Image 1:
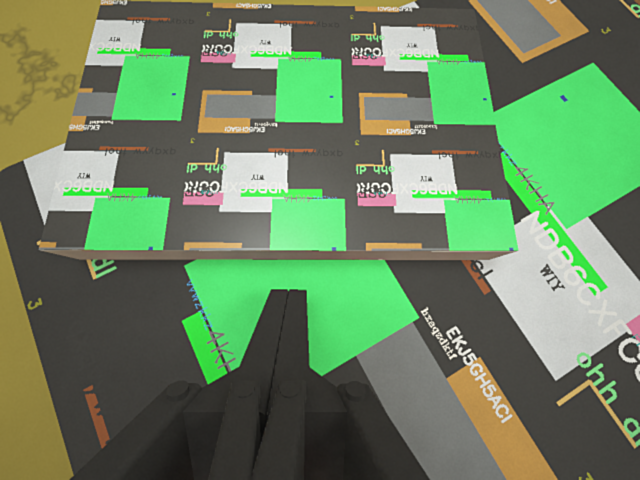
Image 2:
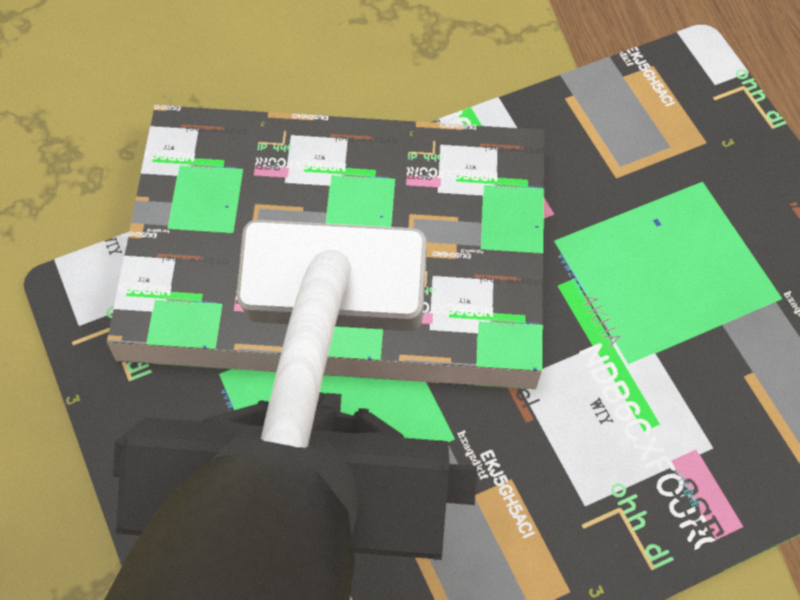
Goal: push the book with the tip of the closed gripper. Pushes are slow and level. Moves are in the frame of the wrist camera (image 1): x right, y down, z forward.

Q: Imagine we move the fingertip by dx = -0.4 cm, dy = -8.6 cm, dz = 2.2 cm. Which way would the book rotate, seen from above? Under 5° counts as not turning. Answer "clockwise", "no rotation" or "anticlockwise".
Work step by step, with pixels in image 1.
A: The push goes from (288, 312) to (285, 129).
In image 1, it goes mostly up.
The center of mass is at (289, 126).
The push's line passes through the center of mass.
Pushing up, through the center of mass, slides it with almost no turn.
Answer: no rotation
